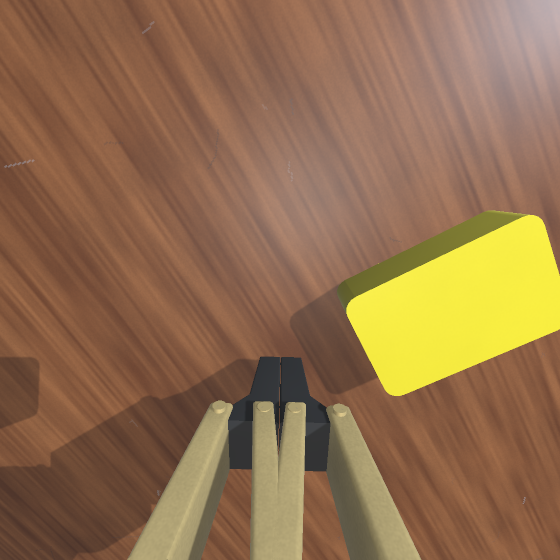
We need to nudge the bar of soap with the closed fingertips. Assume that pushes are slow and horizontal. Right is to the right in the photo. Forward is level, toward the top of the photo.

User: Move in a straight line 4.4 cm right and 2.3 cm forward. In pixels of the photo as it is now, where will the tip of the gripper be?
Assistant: (381, 332)

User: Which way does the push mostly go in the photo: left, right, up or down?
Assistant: right

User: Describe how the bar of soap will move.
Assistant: It slides along with almost no turn.

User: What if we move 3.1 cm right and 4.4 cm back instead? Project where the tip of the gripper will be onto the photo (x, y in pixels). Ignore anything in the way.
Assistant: (342, 453)

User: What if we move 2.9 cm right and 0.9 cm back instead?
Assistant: (342, 394)

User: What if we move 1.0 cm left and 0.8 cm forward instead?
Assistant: (258, 360)

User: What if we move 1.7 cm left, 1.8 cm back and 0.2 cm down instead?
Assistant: (245, 406)
